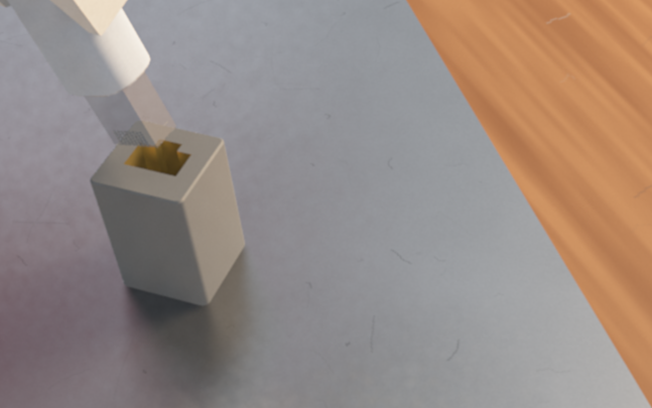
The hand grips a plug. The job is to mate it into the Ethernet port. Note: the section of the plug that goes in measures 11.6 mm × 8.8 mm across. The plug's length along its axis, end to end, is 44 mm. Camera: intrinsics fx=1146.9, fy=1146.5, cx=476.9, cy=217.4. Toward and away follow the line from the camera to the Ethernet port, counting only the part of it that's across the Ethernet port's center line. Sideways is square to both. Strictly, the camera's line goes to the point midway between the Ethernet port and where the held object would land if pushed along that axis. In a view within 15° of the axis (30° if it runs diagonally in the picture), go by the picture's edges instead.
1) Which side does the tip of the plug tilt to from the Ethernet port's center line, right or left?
Right

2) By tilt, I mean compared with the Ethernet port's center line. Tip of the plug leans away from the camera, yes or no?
No

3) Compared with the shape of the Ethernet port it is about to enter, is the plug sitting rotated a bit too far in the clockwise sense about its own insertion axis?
Yes
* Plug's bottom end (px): (145, 136)
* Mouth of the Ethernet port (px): (157, 159)
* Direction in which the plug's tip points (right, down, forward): [0.29, 0.72, 0.63]
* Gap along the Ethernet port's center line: 6.9 mm
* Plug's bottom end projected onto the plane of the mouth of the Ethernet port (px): (152, 161)
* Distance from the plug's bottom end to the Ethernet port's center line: 1.1 mm
